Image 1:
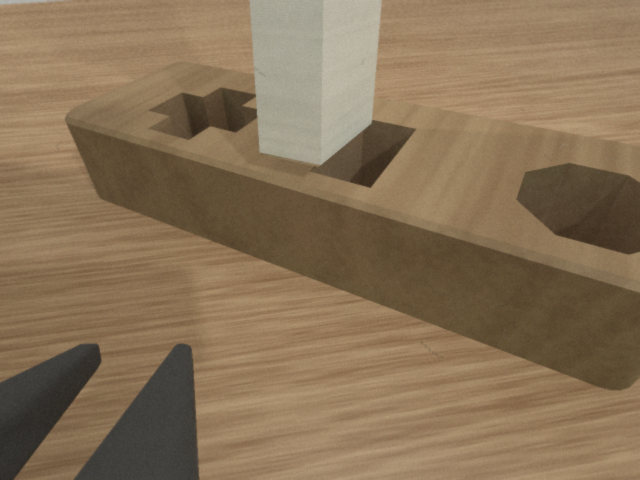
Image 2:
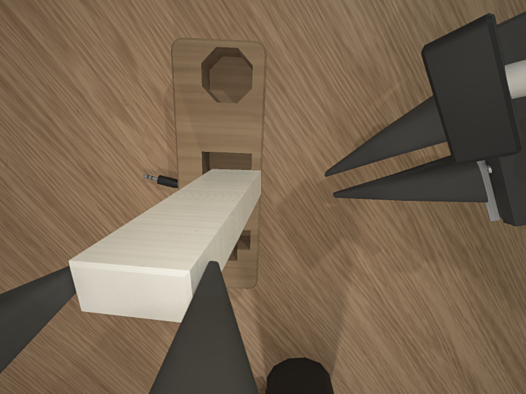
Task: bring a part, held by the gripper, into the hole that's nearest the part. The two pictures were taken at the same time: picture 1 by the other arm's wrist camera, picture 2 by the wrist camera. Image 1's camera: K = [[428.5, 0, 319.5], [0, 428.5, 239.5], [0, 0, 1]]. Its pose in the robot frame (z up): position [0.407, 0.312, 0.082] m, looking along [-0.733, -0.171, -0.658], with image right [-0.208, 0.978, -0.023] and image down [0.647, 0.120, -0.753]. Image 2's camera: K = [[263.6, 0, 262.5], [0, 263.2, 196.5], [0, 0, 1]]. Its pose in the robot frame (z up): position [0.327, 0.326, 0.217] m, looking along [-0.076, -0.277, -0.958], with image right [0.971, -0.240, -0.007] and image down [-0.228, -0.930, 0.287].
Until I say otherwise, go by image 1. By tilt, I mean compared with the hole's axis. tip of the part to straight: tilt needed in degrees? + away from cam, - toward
+8°

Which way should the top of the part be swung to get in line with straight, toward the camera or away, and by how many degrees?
Toward the camera, 8°

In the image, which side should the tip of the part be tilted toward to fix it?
Right

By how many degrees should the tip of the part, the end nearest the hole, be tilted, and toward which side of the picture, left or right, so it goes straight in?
2° to the right

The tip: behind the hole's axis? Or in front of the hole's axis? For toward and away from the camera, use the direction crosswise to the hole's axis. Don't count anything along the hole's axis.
In front

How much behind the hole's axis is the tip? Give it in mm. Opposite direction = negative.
-3
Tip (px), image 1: (320, 140)
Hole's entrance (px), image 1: (366, 148)
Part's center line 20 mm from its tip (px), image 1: (321, 69)
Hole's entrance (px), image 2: (226, 164)
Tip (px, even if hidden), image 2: (236, 181)
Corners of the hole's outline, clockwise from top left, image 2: (201, 151), (252, 153), (251, 178), (202, 175)
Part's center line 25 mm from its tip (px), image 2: (228, 190)
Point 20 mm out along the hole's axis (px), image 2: (222, 169)
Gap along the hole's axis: 4 mm
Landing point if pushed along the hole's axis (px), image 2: (237, 179)
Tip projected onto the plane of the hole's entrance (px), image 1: (320, 152)

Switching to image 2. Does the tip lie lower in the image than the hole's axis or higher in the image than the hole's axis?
Lower

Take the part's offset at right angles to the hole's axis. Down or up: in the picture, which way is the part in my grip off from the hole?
down

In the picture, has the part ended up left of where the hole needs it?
No

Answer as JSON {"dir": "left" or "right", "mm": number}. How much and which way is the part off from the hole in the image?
{"dir": "right", "mm": 8}

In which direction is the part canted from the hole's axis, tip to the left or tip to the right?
Right
